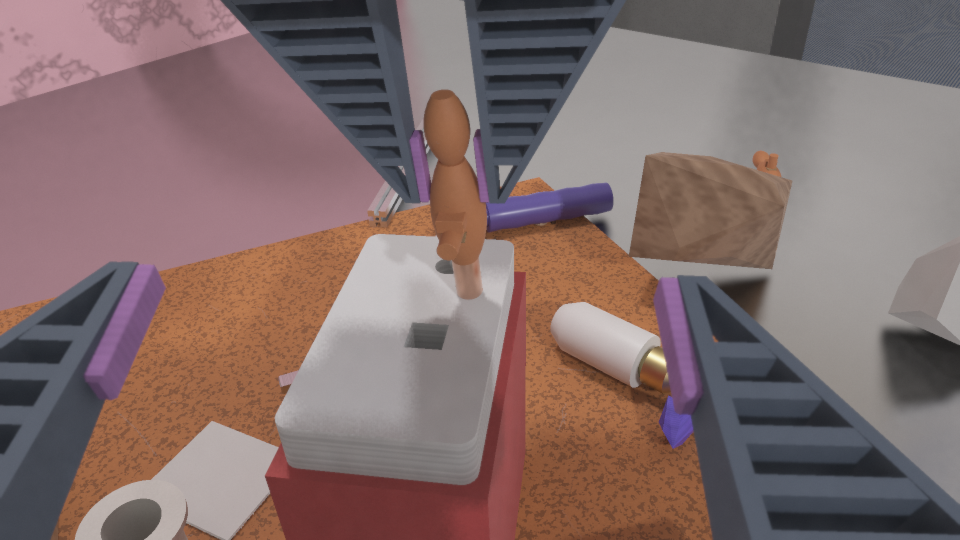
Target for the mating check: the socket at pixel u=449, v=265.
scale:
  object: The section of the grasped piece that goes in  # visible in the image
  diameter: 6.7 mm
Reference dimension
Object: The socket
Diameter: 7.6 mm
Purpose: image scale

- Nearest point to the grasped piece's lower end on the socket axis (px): (449,264)
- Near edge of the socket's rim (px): (449,274)
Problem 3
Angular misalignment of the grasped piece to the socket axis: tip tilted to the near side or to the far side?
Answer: Far side
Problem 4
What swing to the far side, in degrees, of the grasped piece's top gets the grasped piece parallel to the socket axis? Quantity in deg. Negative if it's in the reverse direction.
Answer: 5
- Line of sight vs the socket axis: 56 deg
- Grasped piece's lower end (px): (469,291)
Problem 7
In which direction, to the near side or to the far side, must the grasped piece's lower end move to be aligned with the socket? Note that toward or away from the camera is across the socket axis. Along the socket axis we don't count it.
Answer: Far side
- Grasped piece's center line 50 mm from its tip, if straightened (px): (458,100)
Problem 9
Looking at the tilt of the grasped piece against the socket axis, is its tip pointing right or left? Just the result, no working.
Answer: Right
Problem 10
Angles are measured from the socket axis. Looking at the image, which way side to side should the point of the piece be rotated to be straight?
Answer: Left
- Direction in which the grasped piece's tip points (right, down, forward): [0.09, 0.76, 0.64]
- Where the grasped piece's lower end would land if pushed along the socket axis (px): (469,292)
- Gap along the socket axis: 0.0 cm
